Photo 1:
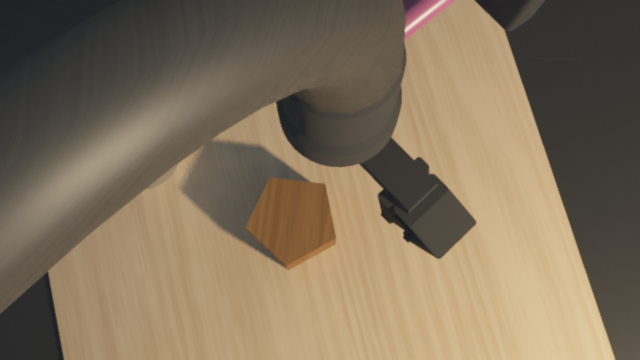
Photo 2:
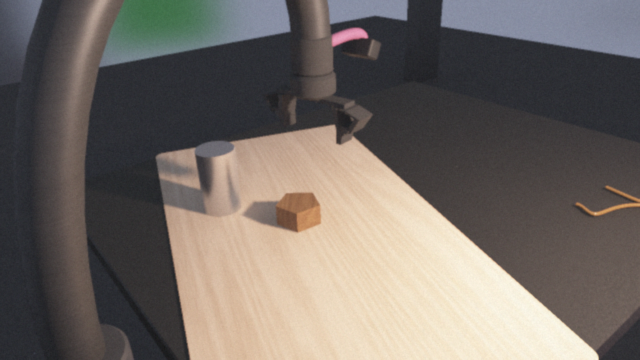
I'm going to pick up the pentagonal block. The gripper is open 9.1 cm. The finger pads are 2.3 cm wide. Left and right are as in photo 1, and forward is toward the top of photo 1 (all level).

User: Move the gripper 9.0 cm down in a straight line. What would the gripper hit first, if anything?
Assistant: Nothing
